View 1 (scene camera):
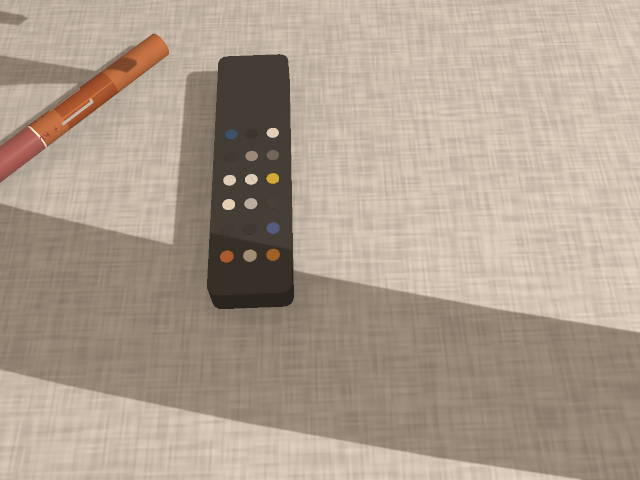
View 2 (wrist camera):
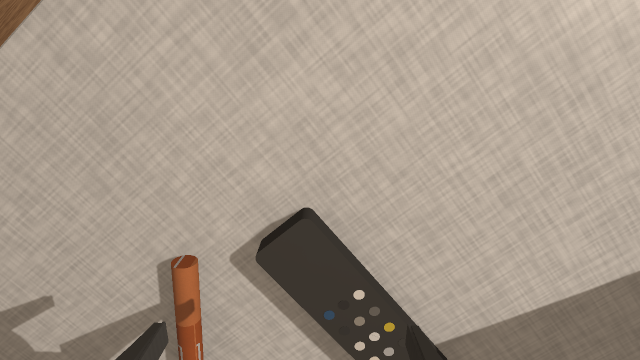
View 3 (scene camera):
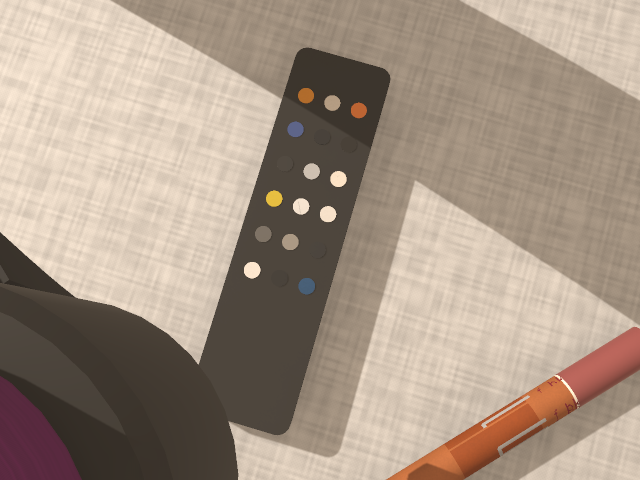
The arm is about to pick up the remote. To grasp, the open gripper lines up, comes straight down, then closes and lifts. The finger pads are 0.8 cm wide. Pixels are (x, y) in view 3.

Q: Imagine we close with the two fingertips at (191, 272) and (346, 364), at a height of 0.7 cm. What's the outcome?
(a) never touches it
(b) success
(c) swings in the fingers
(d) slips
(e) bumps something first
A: b
